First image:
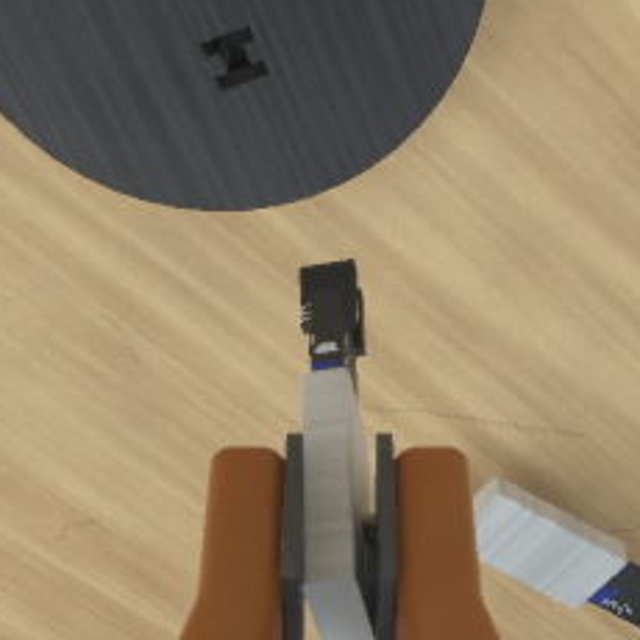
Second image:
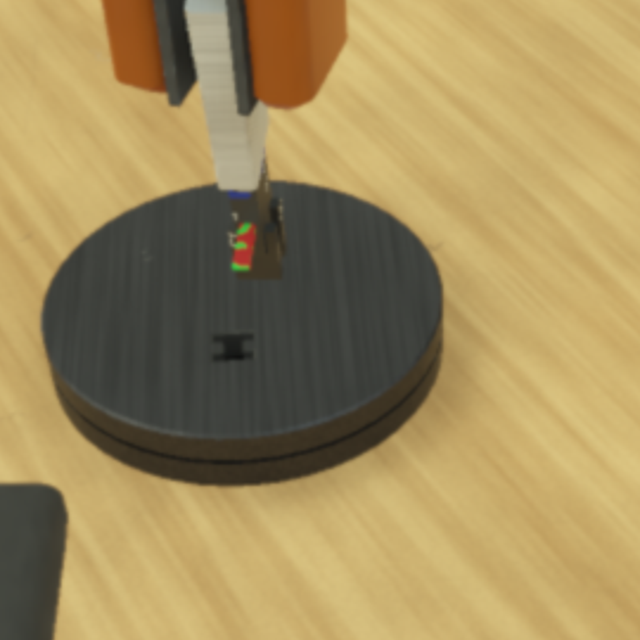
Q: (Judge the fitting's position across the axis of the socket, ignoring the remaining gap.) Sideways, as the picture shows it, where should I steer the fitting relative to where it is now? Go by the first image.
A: Further left

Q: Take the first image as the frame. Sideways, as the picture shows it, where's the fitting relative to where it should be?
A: Too far right

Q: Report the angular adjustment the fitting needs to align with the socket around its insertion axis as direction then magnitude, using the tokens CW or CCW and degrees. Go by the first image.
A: CCW 10

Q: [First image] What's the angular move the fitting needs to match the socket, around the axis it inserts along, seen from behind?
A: 10 degrees counterclockwise

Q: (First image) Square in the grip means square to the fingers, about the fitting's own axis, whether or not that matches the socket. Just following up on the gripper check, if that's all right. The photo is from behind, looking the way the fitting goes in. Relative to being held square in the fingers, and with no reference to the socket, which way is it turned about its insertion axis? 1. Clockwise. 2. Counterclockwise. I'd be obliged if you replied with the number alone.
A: 2

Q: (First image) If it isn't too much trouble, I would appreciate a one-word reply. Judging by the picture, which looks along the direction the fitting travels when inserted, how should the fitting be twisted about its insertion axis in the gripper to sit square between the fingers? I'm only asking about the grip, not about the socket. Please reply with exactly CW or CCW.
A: CW

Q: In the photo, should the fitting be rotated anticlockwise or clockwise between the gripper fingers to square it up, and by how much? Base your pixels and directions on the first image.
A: It should be rotated 11° clockwise between the fingers.

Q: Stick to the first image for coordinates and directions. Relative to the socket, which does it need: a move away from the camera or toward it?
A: toward

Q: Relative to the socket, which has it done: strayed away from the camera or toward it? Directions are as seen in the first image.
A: away

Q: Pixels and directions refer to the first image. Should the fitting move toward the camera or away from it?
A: toward

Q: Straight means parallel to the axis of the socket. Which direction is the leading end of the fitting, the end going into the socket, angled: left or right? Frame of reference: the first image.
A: left

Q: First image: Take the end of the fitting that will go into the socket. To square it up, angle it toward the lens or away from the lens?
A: Away from the lens

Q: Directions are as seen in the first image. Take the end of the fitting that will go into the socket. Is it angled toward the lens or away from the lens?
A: Toward the lens
